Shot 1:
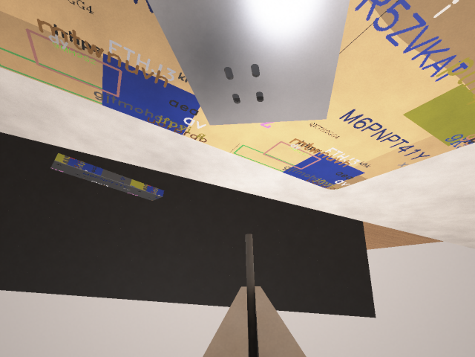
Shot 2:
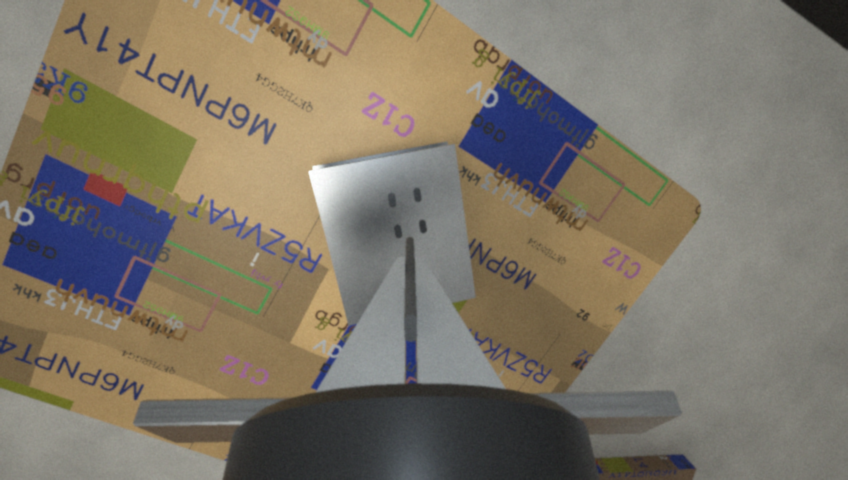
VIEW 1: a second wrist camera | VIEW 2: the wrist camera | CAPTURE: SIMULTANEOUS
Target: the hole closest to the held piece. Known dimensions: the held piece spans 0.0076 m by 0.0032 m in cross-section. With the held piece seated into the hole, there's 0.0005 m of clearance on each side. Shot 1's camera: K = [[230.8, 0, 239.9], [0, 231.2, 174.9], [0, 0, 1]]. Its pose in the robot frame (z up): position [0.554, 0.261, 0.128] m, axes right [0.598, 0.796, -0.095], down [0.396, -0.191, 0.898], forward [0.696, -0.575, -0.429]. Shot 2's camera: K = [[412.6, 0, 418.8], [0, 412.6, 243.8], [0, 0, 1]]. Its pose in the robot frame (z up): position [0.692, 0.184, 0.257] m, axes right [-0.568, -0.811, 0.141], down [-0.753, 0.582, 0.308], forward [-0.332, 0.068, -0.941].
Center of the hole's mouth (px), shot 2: (392, 200)
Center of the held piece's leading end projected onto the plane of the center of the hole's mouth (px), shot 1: (259, 96)
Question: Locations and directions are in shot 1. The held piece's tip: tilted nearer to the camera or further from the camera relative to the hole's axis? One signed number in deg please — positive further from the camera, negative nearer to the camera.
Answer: +1
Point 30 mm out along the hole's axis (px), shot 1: (256, 137)
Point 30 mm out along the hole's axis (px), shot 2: (396, 212)
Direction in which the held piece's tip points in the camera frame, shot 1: [-0.02, -0.89, 0.46]
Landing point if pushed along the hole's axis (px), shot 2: (392, 200)
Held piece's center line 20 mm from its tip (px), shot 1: (250, 283)
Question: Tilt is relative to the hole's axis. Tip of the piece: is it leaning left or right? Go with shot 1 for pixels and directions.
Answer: Left.
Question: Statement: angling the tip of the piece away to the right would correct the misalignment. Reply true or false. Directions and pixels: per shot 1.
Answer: true
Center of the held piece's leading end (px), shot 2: (409, 246)
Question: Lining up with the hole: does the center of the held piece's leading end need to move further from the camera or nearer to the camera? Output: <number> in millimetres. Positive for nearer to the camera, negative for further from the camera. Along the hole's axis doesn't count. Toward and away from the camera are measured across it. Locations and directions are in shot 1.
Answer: -0.2
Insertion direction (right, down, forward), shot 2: [-0.14, -0.31, 0.94]
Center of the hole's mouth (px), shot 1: (259, 96)
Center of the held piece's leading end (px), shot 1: (248, 235)
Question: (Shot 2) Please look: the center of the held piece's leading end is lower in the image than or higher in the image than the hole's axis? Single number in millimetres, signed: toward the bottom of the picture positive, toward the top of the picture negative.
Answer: +0.2
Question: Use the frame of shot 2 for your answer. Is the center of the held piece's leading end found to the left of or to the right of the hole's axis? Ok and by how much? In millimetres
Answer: 0.1 mm right
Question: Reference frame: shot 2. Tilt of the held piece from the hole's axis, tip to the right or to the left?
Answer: Right
